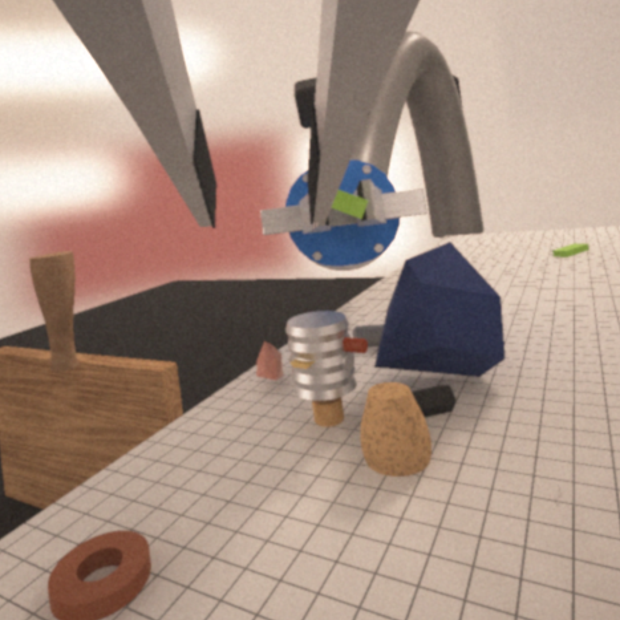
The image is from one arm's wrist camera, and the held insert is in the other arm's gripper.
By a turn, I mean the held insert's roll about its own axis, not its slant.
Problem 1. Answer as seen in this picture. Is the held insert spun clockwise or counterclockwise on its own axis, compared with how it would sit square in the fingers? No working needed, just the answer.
clockwise
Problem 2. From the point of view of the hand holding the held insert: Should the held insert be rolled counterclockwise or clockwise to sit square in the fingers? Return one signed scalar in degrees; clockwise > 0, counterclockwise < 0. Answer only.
28
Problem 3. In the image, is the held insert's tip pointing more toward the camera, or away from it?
toward
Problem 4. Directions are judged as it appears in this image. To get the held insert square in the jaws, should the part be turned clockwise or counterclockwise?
counterclockwise
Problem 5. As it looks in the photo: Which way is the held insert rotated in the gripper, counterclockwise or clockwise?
clockwise
